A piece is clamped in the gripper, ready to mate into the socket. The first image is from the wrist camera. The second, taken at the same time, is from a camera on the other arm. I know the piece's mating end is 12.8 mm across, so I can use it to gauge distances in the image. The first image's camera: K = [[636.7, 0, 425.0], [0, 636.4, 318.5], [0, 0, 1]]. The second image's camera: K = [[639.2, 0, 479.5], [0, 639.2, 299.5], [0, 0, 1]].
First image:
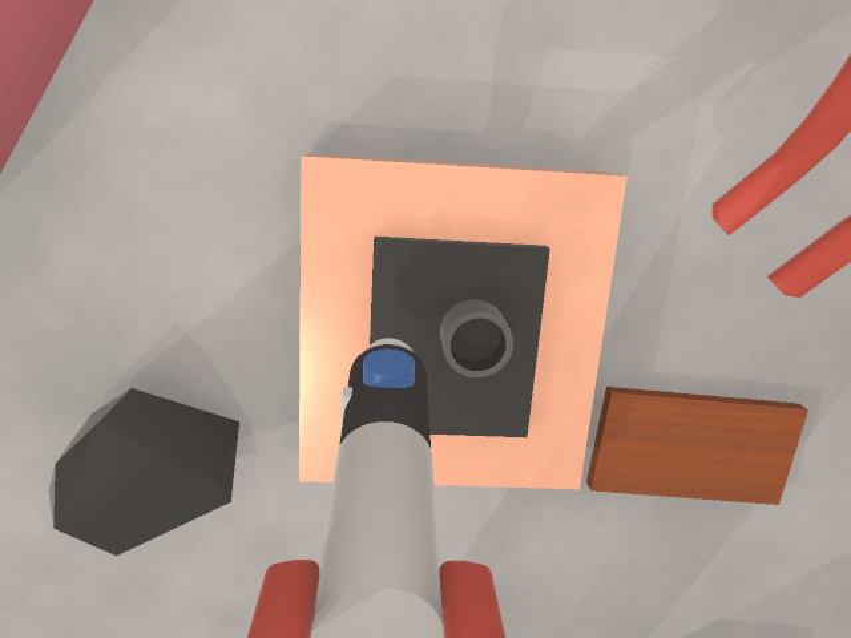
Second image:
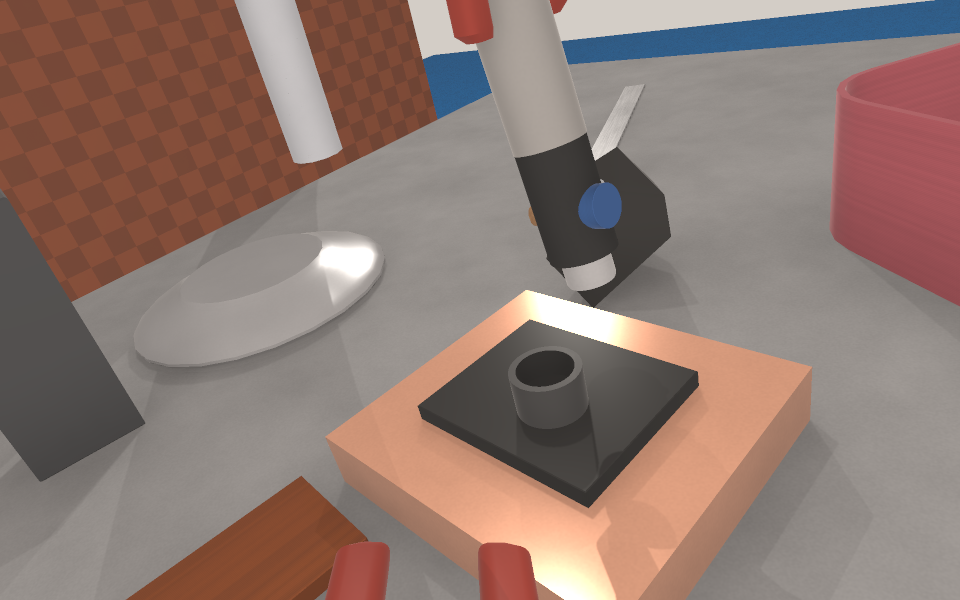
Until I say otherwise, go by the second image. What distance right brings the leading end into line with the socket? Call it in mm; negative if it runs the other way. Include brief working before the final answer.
Leading end at (592, 279), socket at (544, 367)
Gap along the axis ≈ 12.2 mm
Pushed straight in, it lands at (598, 319)
Its miss has a component of 61.0 px right
Scale that way ≈ 3.98 px/mm
Offset = 61.0 / 3.98 = 15.3 mm
=> -15.3
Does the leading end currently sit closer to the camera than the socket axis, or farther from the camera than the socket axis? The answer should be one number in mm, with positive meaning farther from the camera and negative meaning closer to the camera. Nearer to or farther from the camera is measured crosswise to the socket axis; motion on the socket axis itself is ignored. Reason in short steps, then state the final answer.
The second image: leading end at (592, 279), socket at (544, 367)
The first image: leading end at (388, 360), socket at (478, 345)
Let g be the gap along the axis, d the offset away from the second image's camera, and s the offset to the right in the second image
s ≈ 15.3 mm
In the second image it looks 19.5 mm out along the axis: 0.81 g + 0.58 d - 0.04 s = 19.5
In the first image it looks -21.2 mm across the axis (right is positive): -0.95 d - 0.31 s = -21.2
Solving: g = 12.4 mm, d = 17.3 mm
=> 17.3
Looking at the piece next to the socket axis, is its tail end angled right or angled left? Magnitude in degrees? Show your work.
Leading end at (592, 279)
50 mm back along its center line: (531, 84)
If it were straight, that would be at (561, 80)
The difference has a component of 29.9 px left
At about 4.56 px/mm, that's 29.9 / 4.56 = 6.6 mm
Its tail end leans asin(6.6 / 50) = 8° that way, so its leading end points right
=> left, 8°
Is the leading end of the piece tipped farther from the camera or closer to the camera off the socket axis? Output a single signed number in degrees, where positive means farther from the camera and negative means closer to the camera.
-8
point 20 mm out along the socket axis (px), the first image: (489, 374)
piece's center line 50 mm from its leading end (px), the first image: (382, 514)
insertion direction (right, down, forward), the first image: [-0.05, -0.29, 0.95]
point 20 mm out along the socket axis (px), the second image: (530, 297)
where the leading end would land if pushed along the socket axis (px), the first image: (389, 343)
